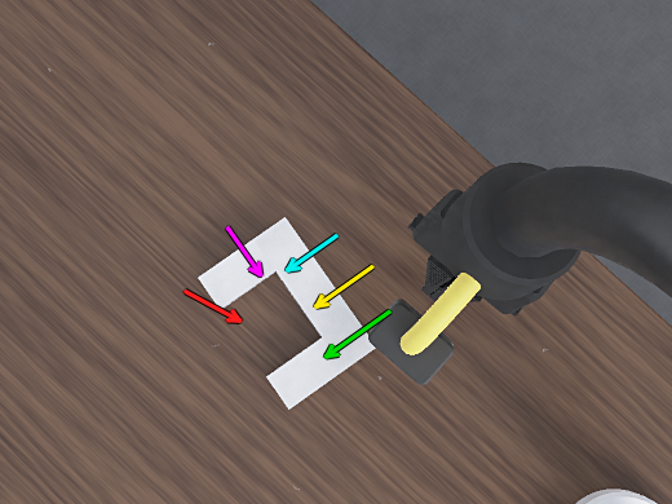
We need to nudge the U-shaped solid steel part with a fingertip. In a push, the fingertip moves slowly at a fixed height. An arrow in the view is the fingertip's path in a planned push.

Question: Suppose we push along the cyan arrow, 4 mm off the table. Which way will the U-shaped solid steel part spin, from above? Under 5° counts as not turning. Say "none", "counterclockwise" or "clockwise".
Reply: counterclockwise
